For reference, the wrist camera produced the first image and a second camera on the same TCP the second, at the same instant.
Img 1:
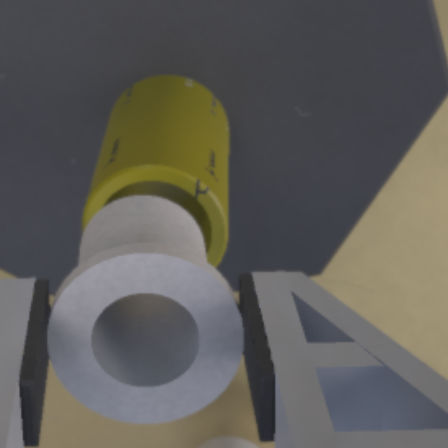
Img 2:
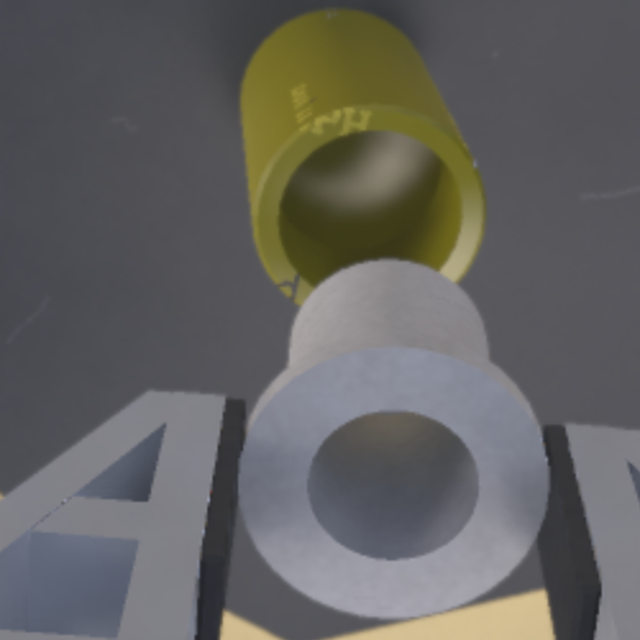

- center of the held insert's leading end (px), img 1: (142, 251)
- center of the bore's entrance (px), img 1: (154, 232)
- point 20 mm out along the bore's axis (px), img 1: (140, 328)
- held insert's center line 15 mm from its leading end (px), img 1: (144, 328)
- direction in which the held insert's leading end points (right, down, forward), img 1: [0.01, -0.27, 0.96]
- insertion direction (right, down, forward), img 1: [0.12, -0.31, 0.94]
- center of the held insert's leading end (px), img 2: (388, 349)
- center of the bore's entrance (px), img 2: (370, 218)
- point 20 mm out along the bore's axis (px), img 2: (404, 331)
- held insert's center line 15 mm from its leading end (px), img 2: (392, 467)
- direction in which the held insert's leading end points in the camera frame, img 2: [0.01, -0.27, 0.96]
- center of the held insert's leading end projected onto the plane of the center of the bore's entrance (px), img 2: (368, 276)
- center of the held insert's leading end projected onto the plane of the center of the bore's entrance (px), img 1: (150, 197)

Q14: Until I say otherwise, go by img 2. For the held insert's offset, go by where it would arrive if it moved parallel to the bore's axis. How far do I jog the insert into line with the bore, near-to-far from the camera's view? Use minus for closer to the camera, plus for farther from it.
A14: -4.9 mm

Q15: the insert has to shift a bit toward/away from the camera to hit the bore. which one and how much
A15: toward, 4.9 mm

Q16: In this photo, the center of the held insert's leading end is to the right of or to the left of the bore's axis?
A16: left

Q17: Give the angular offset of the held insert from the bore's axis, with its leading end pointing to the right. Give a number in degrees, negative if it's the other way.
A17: +7

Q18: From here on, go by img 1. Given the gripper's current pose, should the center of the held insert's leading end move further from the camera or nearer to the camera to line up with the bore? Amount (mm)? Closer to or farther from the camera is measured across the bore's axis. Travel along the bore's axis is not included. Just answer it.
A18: further, 5.0 mm

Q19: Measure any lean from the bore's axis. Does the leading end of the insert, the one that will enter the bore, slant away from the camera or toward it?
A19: away

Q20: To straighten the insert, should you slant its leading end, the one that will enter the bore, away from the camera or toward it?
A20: toward
